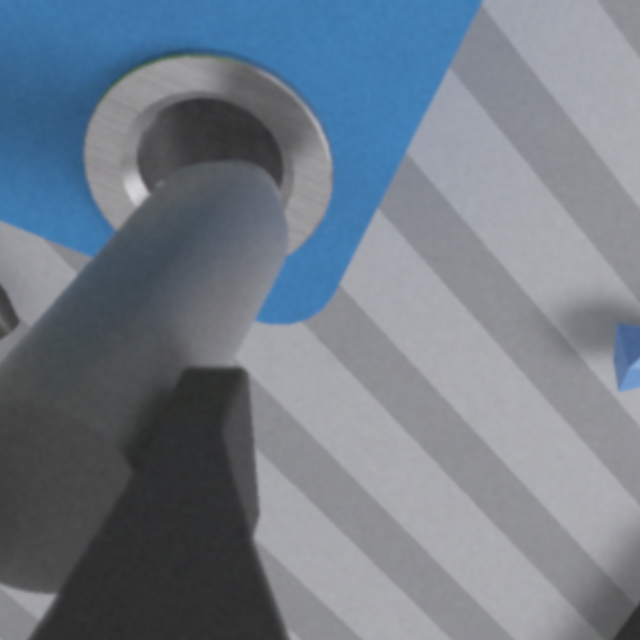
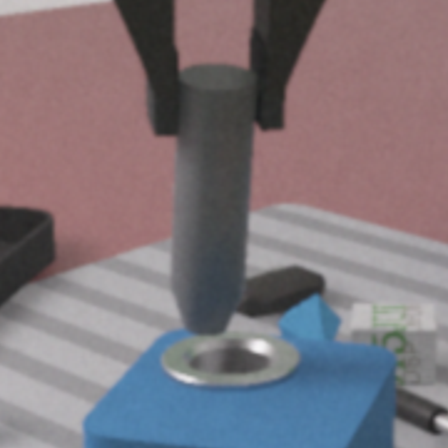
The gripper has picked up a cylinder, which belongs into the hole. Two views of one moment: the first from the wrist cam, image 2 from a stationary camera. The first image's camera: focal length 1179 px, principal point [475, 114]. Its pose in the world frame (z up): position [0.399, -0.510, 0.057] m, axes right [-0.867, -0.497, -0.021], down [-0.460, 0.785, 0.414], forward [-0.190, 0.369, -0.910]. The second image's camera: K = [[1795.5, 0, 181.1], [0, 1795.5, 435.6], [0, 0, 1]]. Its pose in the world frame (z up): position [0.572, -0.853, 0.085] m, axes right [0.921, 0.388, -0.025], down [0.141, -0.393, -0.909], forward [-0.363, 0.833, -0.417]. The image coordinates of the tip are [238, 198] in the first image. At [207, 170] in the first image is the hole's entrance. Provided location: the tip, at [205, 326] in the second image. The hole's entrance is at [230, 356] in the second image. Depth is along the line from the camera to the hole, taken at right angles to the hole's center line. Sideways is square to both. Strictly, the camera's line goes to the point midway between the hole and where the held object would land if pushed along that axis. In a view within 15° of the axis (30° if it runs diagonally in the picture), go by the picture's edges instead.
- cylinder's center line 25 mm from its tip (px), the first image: [188, 271]
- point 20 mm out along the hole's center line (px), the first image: [175, 234]
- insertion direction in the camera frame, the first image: [0.02, -0.41, 0.91]
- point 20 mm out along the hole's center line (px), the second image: [229, 290]
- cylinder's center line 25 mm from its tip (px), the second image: [209, 244]
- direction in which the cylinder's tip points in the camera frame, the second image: [-0.04, 0.86, 0.51]
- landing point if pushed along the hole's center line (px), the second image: [206, 358]
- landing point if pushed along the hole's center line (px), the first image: [251, 169]
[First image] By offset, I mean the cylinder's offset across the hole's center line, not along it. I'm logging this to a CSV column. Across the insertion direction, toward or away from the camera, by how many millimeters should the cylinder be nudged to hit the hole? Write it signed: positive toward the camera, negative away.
-3.5
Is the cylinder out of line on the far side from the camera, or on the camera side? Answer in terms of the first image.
On the camera side, 3.5 mm.
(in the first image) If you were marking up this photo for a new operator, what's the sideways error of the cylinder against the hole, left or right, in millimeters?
Right, 6.1 mm
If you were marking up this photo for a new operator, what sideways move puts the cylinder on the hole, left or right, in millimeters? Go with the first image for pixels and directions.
Left, 6.1 mm
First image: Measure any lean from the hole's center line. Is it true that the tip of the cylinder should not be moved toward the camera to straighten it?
No
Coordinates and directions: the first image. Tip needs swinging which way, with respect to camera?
Toward the camera.
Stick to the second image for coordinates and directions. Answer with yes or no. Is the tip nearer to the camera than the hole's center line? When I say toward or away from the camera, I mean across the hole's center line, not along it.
yes
